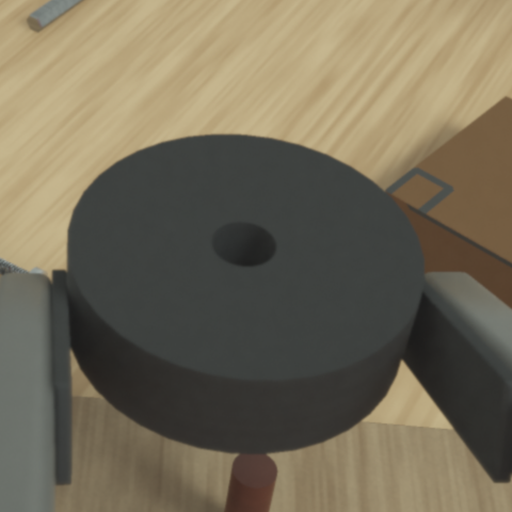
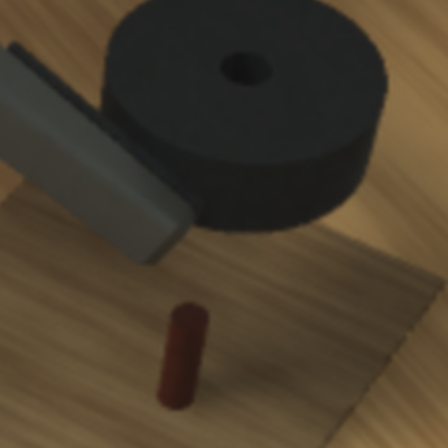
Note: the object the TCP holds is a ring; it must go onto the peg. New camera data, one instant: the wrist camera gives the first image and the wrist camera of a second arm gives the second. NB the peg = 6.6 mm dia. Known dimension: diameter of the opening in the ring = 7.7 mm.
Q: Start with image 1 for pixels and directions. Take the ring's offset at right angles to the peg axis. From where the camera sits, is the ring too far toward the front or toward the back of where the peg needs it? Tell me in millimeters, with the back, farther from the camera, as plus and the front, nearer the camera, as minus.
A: -2 mm
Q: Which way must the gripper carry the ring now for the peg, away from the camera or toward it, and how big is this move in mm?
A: Away from the camera, 2 mm.
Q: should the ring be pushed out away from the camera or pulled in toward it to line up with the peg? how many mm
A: pushed out away from the camera, 2 mm
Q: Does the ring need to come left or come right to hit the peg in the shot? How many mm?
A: Right, 6 mm
